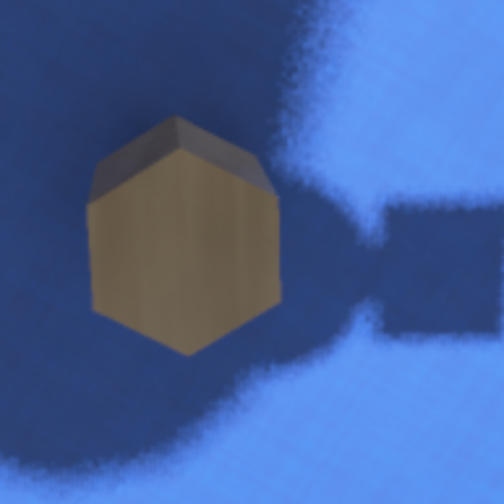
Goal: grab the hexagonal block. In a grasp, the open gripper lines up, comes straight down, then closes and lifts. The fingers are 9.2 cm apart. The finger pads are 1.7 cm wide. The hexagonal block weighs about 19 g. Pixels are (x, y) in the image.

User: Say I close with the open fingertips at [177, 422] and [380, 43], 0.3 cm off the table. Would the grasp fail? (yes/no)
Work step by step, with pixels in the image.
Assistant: Way in: clear.
The fingers overlap it by 3.0 cm from their tips.
They meet a corner or a slope.
That's too steep for friction to hold.
Answer: yes
